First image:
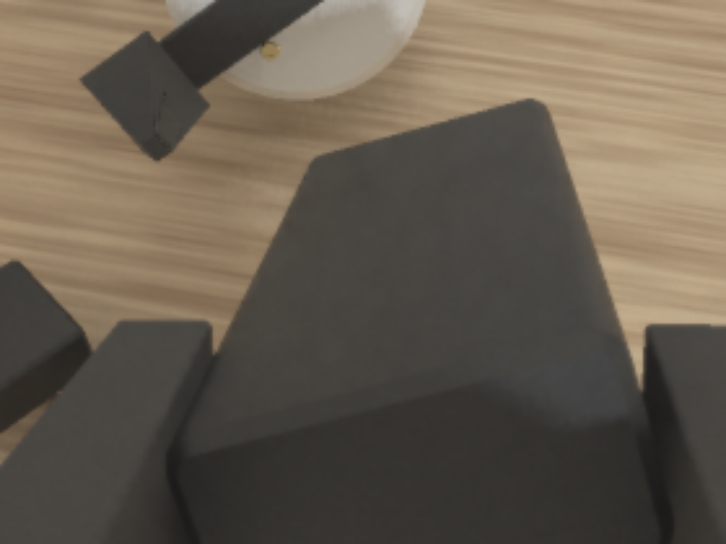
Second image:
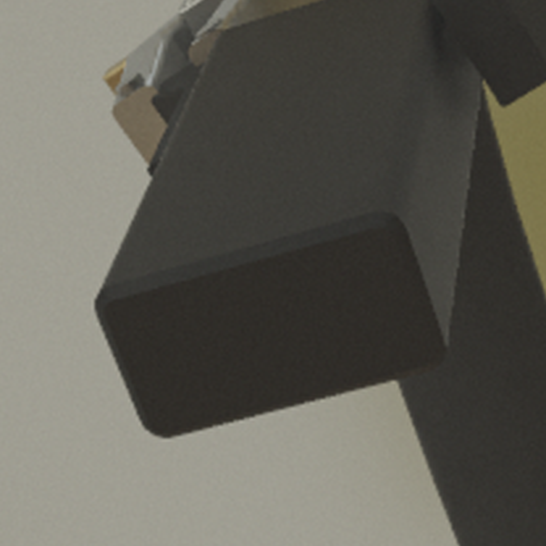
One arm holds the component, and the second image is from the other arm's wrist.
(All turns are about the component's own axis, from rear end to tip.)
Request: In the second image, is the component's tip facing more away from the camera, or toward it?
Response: Toward

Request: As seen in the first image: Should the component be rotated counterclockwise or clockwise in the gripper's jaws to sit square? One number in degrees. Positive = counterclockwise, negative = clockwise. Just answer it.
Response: -16

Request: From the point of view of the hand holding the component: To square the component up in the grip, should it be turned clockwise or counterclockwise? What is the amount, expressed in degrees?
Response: Clockwise, 16°
